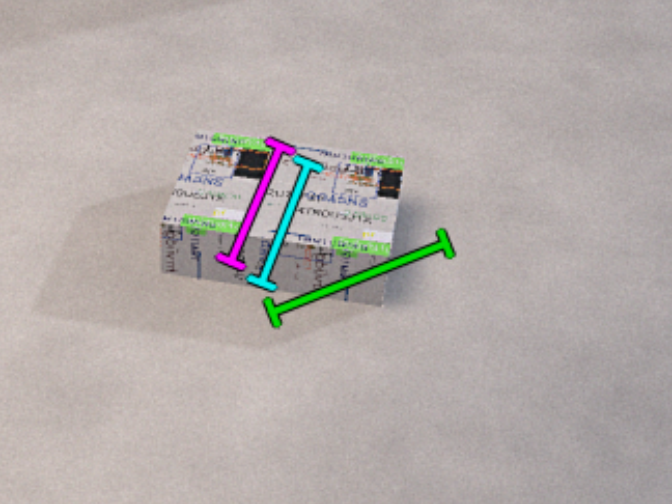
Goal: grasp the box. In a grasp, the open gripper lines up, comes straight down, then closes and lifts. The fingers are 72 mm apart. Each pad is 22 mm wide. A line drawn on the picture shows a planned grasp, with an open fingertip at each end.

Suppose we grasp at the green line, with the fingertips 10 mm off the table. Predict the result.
It slips out as the fingers close.
